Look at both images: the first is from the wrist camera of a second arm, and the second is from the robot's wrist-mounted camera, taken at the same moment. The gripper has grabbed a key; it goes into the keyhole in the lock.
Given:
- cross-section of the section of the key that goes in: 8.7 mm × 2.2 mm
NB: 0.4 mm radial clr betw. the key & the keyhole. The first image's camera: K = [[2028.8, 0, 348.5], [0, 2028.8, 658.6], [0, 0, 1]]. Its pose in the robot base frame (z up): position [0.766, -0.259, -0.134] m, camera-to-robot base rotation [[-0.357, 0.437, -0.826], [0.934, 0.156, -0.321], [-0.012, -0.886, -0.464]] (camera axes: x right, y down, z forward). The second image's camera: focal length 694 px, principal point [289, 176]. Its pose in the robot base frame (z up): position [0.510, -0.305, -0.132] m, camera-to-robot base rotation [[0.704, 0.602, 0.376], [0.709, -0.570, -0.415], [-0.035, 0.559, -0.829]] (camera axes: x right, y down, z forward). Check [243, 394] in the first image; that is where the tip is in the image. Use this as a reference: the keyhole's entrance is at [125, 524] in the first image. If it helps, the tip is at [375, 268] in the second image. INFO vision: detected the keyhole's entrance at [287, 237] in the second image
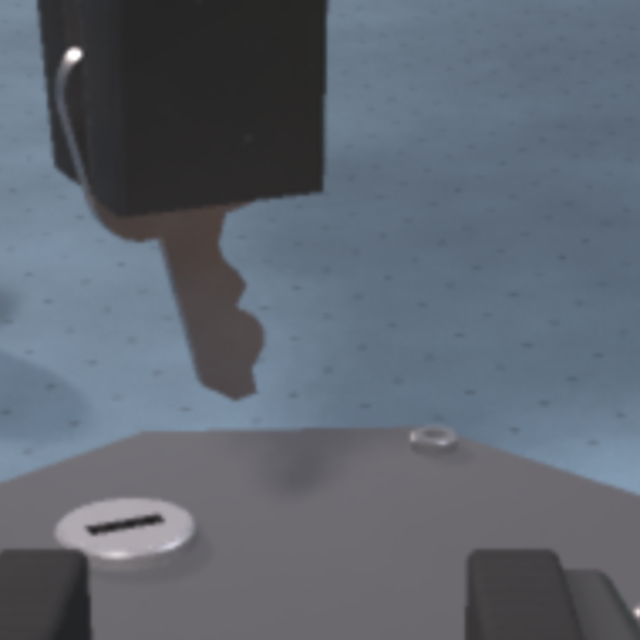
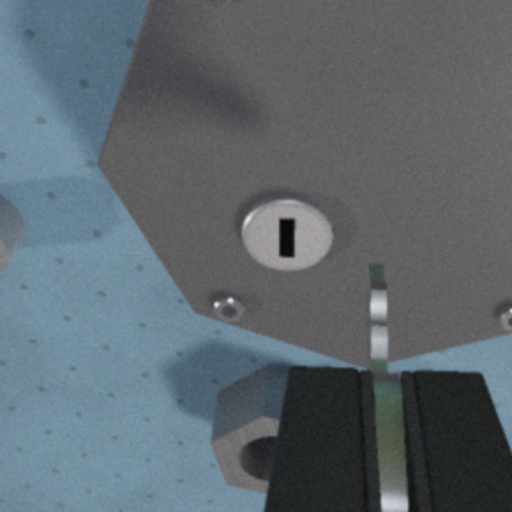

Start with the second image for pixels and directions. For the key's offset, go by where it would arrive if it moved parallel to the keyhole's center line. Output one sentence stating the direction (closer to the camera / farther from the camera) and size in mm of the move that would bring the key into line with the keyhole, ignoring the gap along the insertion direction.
Move it 9.7 mm farther from the camera.
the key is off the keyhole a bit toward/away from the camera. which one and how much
toward, 9.7 mm
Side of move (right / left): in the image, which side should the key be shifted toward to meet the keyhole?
Left
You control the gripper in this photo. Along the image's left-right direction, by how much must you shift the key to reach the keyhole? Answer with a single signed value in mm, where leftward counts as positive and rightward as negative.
+14.9 mm
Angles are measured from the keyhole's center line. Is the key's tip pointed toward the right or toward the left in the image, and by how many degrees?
Toward the right, 2°
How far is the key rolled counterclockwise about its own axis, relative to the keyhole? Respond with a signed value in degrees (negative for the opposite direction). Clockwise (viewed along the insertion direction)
0
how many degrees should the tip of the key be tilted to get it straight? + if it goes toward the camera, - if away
-12°
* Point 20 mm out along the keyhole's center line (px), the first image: [114, 367]
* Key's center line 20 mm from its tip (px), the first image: [197, 226]
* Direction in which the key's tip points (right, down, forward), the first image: [0.22, 0.83, 0.51]
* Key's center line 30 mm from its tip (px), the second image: [380, 464]
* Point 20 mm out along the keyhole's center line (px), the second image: [282, 315]
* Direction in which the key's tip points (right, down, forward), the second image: [0.06, -0.72, 0.69]
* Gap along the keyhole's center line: 19.8 mm
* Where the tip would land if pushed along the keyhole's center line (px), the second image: [368, 194]
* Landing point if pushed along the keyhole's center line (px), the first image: [249, 554]
